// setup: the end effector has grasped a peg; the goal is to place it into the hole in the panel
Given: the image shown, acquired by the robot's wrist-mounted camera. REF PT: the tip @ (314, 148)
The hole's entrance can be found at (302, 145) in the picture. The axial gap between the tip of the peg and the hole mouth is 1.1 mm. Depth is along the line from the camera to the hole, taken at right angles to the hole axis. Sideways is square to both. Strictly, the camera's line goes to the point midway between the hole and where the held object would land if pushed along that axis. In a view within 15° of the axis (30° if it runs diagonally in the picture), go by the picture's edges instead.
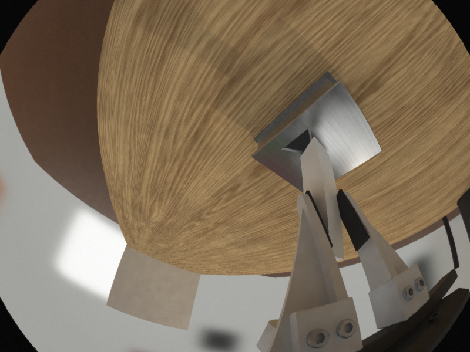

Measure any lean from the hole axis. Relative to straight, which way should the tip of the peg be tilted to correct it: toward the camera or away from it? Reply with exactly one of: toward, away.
away

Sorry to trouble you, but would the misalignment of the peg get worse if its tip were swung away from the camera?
No

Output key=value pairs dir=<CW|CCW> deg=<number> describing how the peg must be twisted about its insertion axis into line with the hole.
dir=CW deg=25.7

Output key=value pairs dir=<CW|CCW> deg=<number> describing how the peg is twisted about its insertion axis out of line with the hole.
dir=CCW deg=25.7

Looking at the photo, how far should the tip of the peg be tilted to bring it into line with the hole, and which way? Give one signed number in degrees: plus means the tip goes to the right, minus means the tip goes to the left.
-2.9°

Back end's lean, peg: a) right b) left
b

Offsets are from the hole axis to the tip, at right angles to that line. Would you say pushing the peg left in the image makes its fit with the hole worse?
No

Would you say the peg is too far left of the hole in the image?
No

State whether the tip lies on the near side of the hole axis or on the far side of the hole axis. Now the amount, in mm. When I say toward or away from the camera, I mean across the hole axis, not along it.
Far side, 4 mm

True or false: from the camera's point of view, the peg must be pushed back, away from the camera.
False

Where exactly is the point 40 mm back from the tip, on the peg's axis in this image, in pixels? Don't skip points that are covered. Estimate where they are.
(323, 211)

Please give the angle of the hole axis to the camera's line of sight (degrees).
38.5°

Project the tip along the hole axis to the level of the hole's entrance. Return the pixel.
(314, 147)

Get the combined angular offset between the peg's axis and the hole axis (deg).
5.7°
